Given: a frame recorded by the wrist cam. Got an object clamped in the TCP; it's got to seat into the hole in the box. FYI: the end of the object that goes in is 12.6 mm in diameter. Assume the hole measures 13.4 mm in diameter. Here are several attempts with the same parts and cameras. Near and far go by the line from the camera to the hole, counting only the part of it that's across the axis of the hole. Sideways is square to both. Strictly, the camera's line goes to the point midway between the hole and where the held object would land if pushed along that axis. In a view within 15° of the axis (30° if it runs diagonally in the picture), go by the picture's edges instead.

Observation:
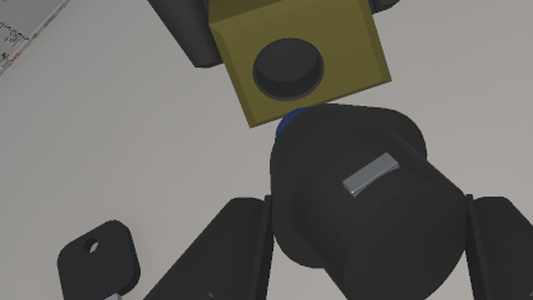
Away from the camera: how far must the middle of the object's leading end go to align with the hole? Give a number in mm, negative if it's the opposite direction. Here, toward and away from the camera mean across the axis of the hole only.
-2

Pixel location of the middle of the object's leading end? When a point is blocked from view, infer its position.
[297, 130]

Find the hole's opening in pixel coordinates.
[288, 70]

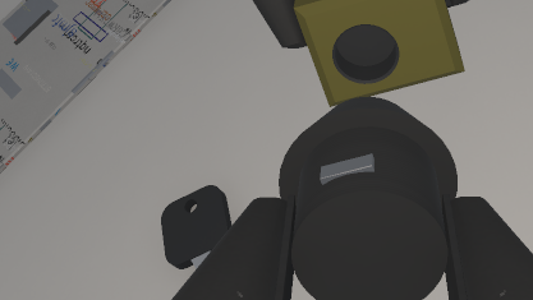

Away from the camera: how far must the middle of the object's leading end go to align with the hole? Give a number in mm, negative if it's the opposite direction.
0

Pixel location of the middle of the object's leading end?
[366, 118]

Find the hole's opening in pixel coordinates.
[365, 54]

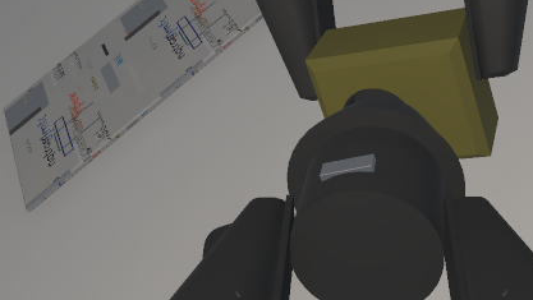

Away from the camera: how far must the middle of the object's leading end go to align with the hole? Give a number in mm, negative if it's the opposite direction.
5

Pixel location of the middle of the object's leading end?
[384, 119]

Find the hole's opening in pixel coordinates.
[377, 121]

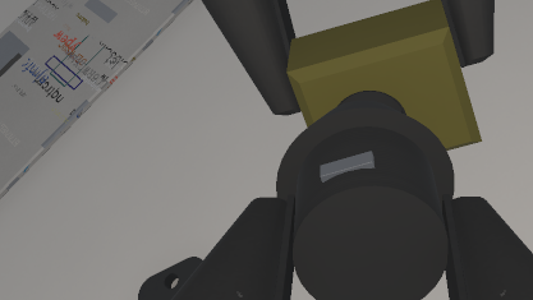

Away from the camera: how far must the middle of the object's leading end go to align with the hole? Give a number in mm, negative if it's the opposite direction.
1

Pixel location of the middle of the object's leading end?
[360, 124]

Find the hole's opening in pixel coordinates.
[369, 124]

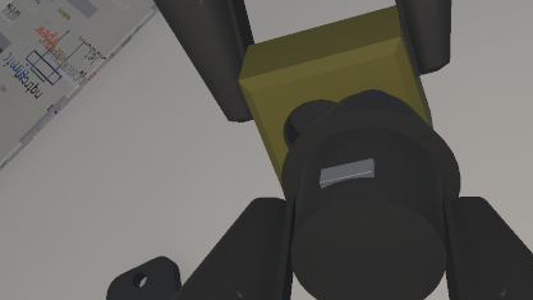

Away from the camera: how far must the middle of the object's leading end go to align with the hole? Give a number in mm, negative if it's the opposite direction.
6

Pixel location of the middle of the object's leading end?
[373, 110]

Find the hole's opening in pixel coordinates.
[321, 133]

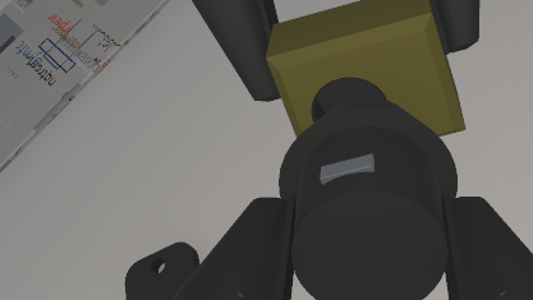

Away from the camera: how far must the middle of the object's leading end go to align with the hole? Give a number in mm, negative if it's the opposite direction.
-1

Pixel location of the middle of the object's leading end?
[366, 118]

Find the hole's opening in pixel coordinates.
[350, 111]

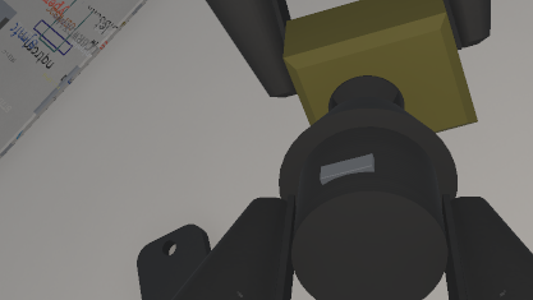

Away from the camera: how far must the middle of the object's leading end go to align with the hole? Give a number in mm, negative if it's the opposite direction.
0

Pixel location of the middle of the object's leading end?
[366, 118]

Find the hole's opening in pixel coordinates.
[366, 107]

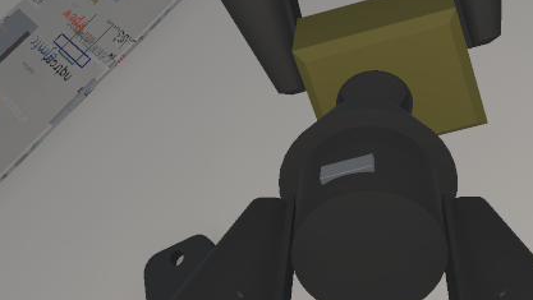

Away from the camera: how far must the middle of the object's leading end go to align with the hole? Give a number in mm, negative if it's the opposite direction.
-1

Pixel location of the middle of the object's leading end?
[366, 118]

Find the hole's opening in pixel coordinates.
[374, 104]
